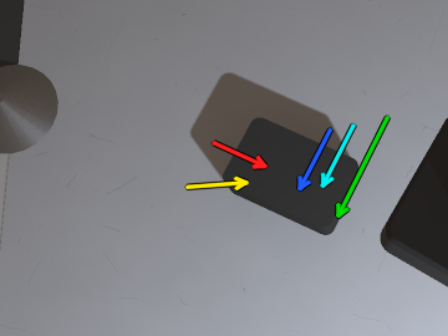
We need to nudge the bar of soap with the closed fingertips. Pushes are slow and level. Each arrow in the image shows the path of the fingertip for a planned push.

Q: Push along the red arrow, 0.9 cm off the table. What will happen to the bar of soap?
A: It slides along with almost no turn.
